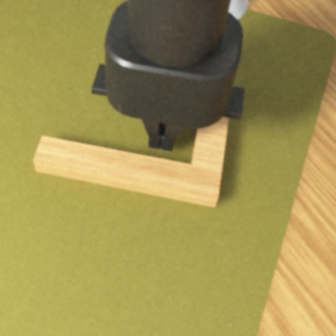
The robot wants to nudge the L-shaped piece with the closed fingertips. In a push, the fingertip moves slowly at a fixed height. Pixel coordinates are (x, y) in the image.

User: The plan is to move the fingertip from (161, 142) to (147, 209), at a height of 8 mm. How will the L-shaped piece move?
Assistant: It slides along with almost no turn.
